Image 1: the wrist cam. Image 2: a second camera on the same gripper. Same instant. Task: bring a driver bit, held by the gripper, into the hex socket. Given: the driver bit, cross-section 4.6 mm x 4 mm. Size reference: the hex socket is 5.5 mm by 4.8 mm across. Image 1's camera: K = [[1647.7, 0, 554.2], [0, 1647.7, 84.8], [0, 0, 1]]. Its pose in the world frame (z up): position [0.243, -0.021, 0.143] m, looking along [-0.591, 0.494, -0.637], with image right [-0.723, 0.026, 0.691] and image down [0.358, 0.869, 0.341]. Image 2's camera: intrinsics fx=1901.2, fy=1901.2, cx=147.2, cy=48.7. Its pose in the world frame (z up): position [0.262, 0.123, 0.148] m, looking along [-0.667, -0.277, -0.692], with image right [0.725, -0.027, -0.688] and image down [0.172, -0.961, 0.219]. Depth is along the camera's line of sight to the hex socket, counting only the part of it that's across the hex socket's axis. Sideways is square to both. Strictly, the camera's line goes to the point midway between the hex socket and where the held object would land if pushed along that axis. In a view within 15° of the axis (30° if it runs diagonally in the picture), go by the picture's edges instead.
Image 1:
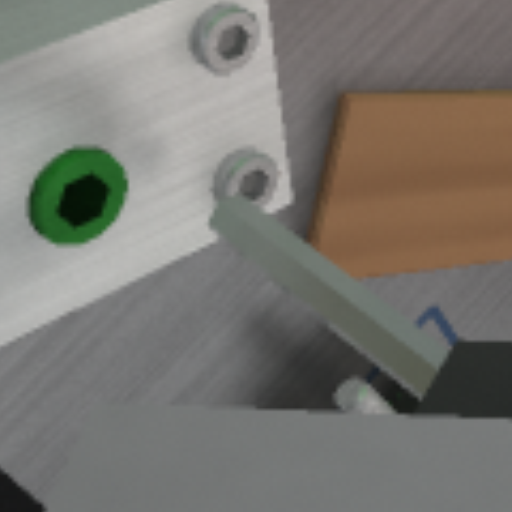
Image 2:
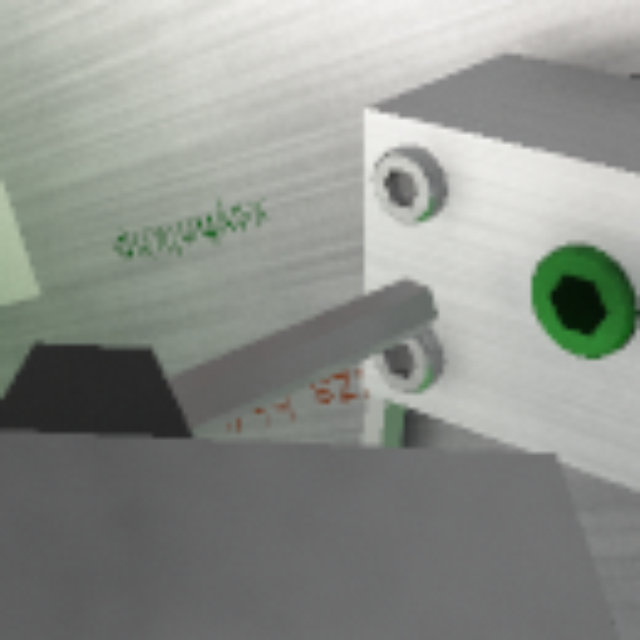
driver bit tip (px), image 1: [227, 214]
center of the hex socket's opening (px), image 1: [83, 200]
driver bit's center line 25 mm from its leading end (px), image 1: [405, 352]
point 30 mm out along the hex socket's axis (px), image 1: [278, 348]
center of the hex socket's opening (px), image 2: [577, 304]
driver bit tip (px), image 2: [416, 304]
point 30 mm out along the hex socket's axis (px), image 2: [346, 439]
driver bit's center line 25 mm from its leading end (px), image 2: [207, 396]
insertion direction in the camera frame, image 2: [0.69, -0.22, 0.69]
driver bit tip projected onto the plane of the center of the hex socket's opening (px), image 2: [488, 266]
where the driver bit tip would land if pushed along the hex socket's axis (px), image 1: [166, 172]

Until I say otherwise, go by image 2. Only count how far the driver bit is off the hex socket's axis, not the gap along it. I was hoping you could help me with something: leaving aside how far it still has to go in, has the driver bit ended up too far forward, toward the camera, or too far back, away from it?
back

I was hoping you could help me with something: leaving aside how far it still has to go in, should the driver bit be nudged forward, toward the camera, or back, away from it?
forward

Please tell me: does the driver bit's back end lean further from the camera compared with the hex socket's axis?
no

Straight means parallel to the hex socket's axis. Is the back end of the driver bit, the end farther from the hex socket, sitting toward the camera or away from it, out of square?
Toward the camera

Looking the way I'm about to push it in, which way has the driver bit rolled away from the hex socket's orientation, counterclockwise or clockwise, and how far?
Clockwise, 8°.

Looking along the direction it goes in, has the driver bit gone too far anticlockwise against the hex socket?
No
